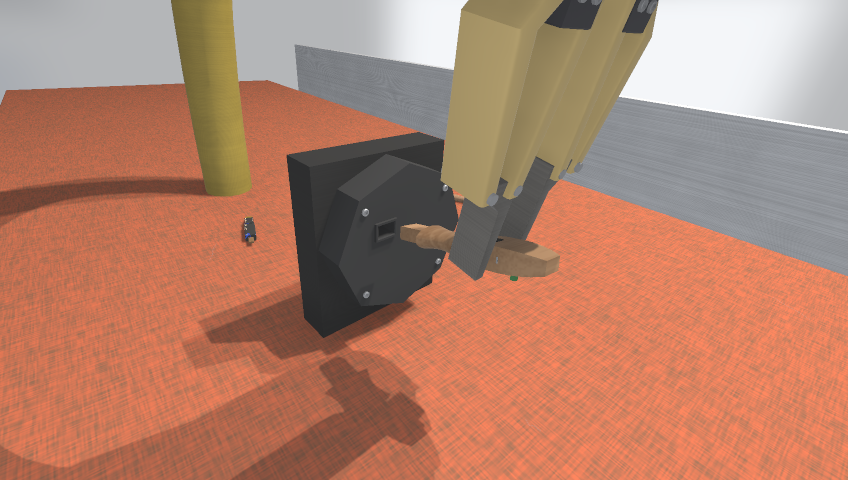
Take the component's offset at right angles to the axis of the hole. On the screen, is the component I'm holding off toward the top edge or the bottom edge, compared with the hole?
top

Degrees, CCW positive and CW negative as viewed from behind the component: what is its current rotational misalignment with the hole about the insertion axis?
-10°

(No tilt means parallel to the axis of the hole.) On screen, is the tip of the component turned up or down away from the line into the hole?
down

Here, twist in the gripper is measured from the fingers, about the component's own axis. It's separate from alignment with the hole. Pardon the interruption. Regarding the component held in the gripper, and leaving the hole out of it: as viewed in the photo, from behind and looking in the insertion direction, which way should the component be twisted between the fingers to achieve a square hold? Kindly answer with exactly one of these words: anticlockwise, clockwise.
anticlockwise

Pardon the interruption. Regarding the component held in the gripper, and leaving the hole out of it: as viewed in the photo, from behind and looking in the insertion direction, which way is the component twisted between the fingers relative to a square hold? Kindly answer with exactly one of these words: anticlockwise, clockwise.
clockwise

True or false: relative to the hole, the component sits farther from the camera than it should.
True

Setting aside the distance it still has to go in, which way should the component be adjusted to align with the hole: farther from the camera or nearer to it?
Nearer

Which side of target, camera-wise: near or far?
Far.
